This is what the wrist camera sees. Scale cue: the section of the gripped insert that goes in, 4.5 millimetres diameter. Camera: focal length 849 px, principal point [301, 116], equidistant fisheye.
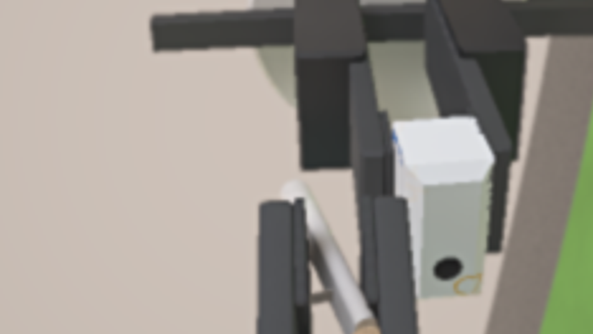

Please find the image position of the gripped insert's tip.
[294, 191]
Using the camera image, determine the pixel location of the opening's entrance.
[447, 268]
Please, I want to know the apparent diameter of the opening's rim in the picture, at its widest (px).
31
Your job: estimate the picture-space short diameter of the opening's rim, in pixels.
23
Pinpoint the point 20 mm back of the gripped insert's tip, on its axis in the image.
[333, 273]
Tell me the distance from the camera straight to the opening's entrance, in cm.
14.1 cm
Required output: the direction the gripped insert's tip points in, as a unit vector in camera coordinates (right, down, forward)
[-0.26, -0.47, 0.85]
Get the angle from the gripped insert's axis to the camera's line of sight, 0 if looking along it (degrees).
37
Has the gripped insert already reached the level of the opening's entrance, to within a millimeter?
yes
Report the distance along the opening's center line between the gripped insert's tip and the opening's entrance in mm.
0.8 mm
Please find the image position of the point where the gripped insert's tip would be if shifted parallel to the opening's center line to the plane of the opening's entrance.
[294, 189]
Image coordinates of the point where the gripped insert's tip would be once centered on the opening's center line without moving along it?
[448, 271]
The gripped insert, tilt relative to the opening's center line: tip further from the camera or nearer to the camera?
nearer
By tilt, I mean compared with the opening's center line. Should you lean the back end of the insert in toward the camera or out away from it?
toward
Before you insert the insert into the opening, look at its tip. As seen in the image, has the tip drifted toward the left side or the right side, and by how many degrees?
The left side, 12 degrees
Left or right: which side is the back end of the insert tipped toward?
Right
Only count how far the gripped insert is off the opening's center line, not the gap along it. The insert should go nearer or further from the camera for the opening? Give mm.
Further, 21.9 mm.
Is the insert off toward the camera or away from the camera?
toward the camera
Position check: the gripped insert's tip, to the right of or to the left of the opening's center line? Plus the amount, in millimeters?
20.9 mm left
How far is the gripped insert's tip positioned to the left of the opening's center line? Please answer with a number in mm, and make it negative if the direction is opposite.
20.9
